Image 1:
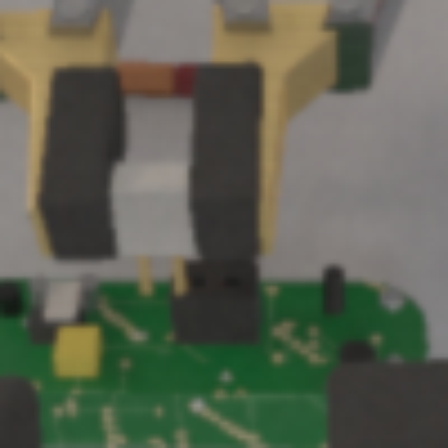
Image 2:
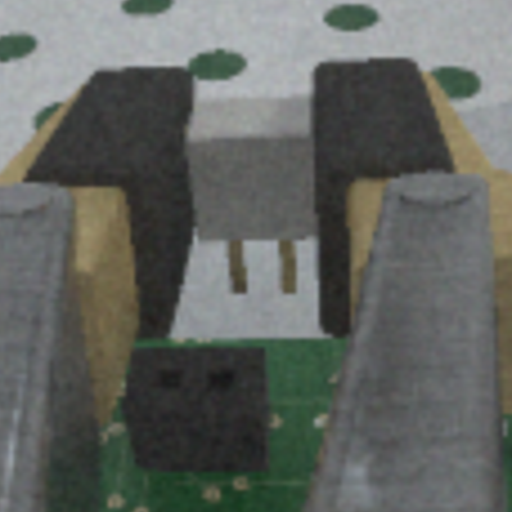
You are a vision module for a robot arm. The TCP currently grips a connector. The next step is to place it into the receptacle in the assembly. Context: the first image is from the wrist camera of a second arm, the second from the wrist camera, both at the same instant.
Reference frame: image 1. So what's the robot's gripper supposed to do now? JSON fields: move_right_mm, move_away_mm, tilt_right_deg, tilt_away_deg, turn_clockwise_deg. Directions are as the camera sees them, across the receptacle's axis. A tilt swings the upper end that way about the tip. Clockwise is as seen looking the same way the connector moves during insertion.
{"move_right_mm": 8.0, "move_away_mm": 6.9, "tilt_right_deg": 0, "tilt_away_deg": 0, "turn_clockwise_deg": 1}
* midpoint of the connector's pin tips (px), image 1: (163, 289)
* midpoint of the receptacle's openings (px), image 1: (214, 279)
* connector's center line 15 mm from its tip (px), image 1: (155, 212)
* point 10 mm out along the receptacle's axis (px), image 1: (211, 231)
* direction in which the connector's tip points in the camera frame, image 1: [0.07, 0.75, 0.66]
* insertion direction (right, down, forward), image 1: [0.07, 0.74, 0.67]
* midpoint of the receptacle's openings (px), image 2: (194, 379)
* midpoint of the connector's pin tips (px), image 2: (264, 288)
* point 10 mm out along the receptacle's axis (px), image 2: (183, 311)
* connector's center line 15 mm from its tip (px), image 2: (255, 175)
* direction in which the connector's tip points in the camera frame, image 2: [0.07, 0.88, 0.47]
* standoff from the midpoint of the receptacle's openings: 5.2 mm
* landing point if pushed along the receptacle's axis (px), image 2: (267, 323)
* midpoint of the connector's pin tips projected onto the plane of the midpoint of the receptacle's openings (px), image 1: (166, 313)

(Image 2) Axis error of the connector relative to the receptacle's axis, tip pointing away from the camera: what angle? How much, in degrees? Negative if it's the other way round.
0
